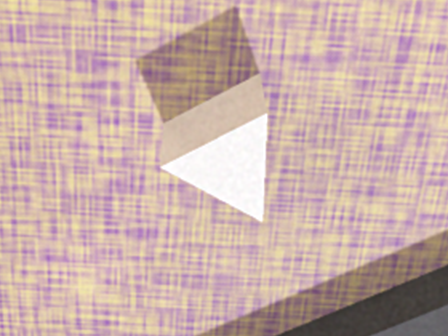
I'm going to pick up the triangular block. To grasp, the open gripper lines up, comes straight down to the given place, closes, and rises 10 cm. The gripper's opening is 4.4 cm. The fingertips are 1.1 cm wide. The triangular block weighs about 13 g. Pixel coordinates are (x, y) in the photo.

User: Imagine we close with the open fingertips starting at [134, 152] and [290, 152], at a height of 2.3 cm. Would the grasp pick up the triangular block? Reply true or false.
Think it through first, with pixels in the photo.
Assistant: Way in: clear.
The fingers overlap it by 0.6 cm from their tips.
Width at the pads: 2.8 cm
Once gripped, the pads press on it head-on.
Weight: about 13 g
Center of mass: [228, 145], 0.4 cm horizontally from the middle of where it's gripped
The pads can hold that.
Answer: true
